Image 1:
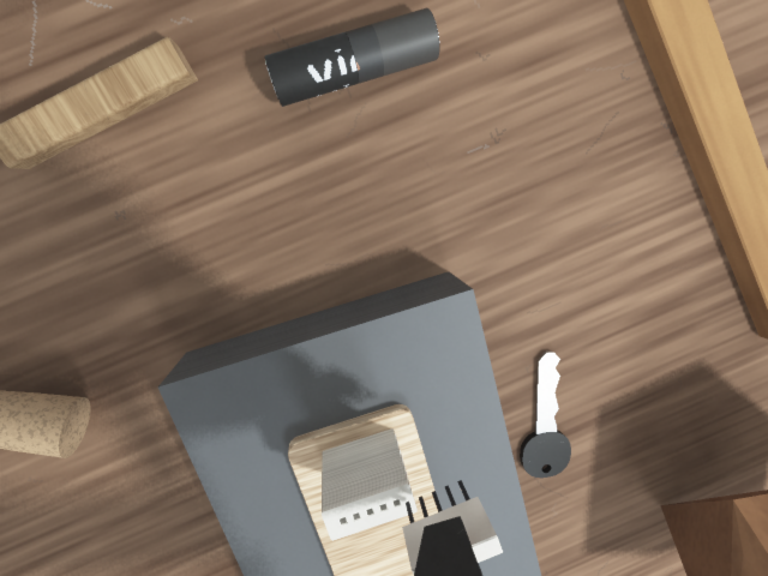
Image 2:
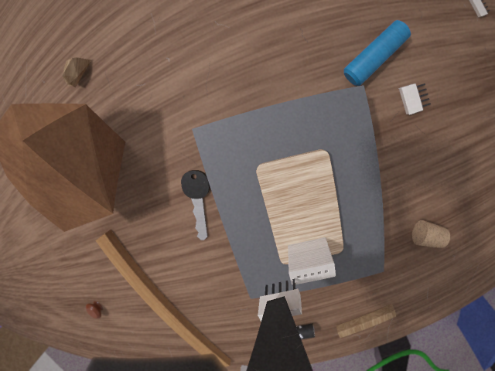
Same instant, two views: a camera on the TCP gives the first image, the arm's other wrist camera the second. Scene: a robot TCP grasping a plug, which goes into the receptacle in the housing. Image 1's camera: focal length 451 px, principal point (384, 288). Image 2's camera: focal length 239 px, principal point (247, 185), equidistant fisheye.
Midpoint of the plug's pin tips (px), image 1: (433, 492)
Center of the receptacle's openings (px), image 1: (369, 512)
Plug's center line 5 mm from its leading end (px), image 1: (438, 506)
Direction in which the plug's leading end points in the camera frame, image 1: [-0.11, -0.19, 0.97]
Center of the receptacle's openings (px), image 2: (312, 274)
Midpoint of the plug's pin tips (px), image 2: (280, 282)
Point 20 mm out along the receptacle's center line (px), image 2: (317, 302)
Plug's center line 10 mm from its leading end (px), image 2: (280, 296)
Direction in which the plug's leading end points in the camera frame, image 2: [0.11, -0.33, 0.94]
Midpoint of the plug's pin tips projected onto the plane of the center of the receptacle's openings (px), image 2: (280, 281)
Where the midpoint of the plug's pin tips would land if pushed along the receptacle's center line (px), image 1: (432, 489)
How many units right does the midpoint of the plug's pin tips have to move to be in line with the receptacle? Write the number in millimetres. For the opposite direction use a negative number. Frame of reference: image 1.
-16.6
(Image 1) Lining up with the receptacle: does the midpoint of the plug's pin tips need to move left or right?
Left
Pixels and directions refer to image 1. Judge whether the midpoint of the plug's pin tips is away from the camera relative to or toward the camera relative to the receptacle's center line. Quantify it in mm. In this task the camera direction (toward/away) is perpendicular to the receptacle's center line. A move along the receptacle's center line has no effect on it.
Toward, 1.5 mm
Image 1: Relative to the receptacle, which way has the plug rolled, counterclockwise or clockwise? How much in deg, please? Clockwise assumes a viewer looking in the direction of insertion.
Counterclockwise, 4 deg
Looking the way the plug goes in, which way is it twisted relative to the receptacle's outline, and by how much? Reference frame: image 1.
Counterclockwise, 4°
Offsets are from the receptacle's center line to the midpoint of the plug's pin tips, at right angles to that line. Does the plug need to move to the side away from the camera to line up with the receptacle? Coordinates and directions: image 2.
No
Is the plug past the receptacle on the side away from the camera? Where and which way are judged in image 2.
Yes
